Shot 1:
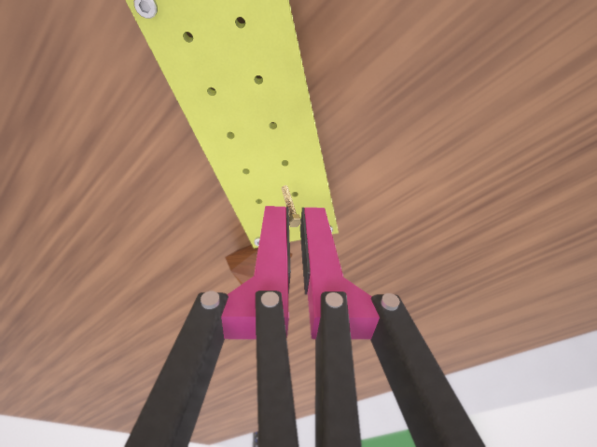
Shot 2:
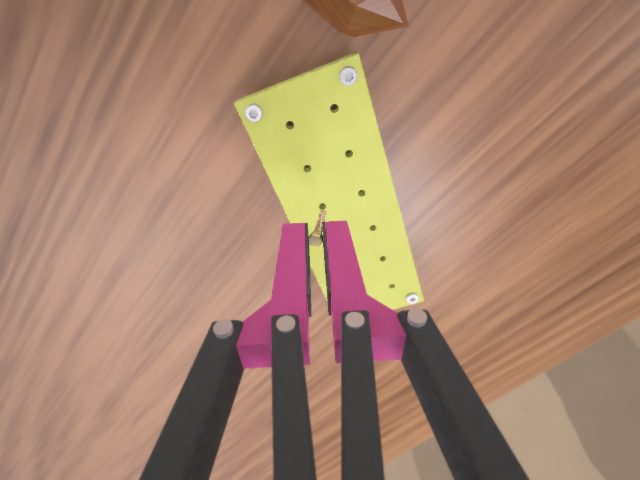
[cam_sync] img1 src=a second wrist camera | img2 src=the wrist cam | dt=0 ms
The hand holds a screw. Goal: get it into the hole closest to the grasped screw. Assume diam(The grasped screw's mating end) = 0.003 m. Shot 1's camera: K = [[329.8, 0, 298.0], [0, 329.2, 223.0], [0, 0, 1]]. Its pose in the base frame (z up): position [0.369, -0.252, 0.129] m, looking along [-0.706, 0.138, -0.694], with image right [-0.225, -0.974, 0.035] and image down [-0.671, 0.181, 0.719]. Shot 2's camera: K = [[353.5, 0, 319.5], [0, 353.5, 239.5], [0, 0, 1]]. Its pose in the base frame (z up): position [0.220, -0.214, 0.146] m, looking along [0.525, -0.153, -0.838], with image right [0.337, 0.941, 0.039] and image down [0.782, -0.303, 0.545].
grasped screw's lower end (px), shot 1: (284, 187)
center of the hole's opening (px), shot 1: (285, 163)
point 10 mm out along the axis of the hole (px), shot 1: (285, 177)
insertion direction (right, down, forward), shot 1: [-0.03, -0.72, 0.69]
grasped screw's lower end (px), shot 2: (323, 212)
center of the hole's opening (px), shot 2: (322, 206)
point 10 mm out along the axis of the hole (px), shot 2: (323, 218)
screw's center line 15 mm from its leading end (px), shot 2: (317, 232)
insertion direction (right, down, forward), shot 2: [-0.04, -0.54, 0.84]
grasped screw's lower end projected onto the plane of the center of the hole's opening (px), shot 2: (322, 198)
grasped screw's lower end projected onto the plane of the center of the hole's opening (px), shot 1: (284, 170)

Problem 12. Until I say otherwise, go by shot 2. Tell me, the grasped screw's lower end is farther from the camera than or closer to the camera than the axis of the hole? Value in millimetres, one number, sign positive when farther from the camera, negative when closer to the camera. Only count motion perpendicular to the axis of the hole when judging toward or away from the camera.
-4

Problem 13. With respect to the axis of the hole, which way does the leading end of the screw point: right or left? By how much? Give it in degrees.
11° right

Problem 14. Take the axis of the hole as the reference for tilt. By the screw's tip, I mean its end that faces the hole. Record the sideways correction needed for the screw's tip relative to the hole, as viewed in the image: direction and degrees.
Left, 11°
